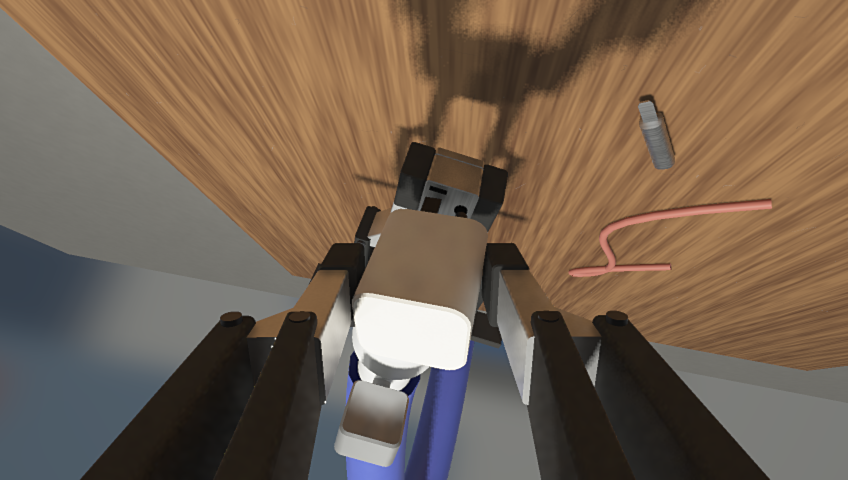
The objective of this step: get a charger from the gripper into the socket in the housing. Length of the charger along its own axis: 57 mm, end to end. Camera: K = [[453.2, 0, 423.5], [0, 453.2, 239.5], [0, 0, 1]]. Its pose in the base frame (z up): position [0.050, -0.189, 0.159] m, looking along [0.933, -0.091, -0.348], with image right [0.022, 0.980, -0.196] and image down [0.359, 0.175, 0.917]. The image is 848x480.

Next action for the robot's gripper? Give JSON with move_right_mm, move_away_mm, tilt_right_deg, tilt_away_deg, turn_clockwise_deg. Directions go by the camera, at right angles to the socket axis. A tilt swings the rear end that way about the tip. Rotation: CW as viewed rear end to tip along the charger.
{"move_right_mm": -0.6, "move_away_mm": 1.8, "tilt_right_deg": 2, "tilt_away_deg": -2, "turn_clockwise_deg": 13}

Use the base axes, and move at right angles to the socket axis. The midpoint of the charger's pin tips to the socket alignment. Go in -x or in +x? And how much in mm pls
+x, 1.6 mm

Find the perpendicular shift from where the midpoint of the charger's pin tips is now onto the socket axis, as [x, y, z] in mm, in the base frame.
[1.6, -0.7, 0.8]

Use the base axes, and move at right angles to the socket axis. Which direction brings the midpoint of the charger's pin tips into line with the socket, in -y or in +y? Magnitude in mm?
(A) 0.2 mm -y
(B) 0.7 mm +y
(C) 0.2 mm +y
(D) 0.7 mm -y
D

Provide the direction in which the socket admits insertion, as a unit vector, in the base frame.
[0.44, 0.00, -0.90]

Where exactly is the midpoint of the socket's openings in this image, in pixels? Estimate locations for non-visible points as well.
(446, 206)

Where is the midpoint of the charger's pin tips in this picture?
(446, 213)

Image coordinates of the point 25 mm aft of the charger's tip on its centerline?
(432, 259)

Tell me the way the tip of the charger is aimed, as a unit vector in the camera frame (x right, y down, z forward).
[0.23, -0.68, 0.70]

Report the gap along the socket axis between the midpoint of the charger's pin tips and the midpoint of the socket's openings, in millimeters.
6.6 mm

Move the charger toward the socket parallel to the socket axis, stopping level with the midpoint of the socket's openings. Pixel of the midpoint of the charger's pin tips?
(448, 203)

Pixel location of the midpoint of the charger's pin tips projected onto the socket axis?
(444, 216)

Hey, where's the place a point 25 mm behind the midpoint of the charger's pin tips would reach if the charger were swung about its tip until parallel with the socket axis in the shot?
(435, 258)
